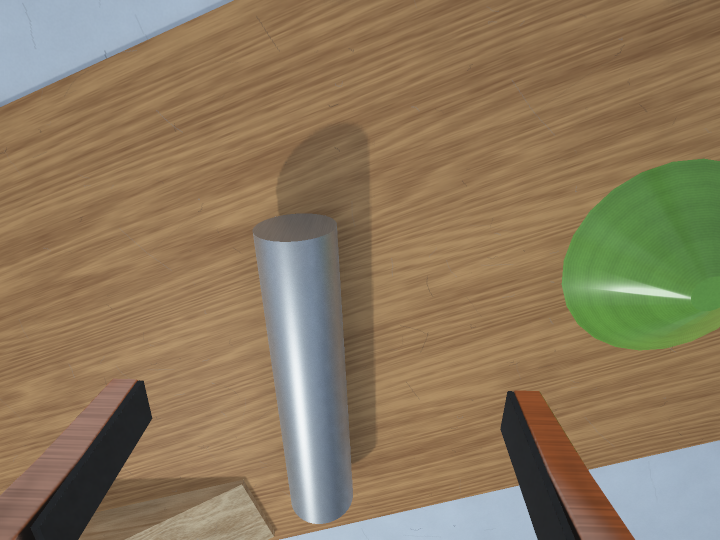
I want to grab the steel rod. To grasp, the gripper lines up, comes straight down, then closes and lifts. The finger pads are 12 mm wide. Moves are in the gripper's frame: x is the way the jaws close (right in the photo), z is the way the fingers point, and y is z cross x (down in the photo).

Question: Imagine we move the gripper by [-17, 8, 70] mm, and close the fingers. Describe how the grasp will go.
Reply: It swings in the fingers, since they grip too far from its center of mass.
